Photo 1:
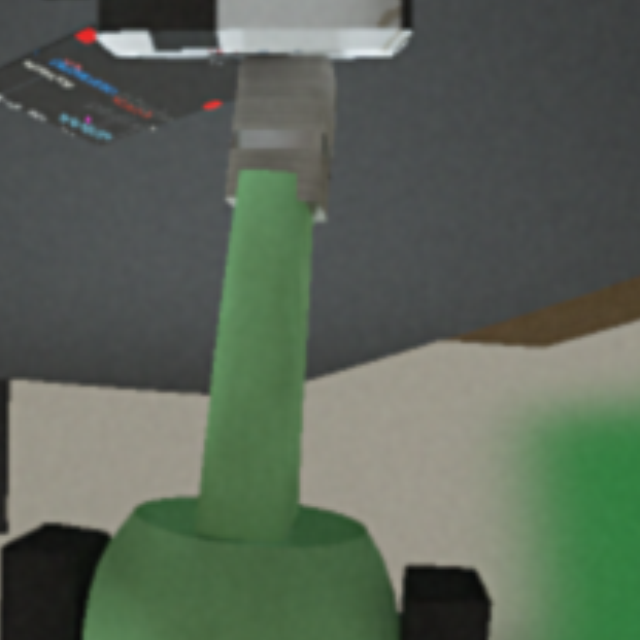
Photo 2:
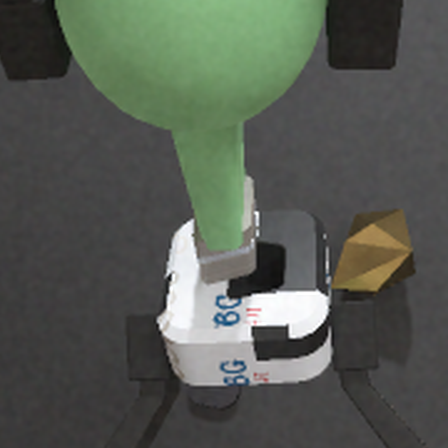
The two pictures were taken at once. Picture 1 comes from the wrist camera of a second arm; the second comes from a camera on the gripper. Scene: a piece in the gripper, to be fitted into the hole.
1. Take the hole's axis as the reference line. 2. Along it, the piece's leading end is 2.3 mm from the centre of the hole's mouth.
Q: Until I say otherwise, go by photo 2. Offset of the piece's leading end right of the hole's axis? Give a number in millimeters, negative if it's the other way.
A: -5
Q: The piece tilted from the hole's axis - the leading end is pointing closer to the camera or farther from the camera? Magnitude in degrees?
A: Farther, 17°
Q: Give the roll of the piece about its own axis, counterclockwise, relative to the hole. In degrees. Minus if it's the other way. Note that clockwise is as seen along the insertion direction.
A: 0
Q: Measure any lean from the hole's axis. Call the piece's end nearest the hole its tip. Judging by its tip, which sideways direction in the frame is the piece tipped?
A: Left
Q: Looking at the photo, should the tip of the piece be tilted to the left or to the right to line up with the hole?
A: To the right.
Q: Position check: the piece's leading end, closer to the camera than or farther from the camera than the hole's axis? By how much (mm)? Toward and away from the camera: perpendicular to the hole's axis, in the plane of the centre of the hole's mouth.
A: Farther, 5 mm
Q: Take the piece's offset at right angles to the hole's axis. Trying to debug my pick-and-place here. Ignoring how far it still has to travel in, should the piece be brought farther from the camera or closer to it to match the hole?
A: Closer
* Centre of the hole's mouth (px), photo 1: [241, 54]
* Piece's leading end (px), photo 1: [290, 72]
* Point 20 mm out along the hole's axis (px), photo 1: [243, 215]
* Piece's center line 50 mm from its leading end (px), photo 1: [254, 472]
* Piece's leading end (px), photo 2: [230, 249]
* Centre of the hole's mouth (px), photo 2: [257, 266]
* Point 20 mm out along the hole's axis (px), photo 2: [244, 193]
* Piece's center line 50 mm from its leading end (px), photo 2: [206, 88]
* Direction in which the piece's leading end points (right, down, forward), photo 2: [-0.02, 0.55, 0.84]
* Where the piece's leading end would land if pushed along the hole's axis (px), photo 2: [232, 256]
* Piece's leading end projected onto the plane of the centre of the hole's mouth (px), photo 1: [290, 54]
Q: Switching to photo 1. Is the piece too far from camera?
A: Yes
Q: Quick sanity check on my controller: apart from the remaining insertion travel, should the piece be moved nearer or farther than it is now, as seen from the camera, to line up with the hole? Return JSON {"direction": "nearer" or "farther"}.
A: {"direction": "nearer"}
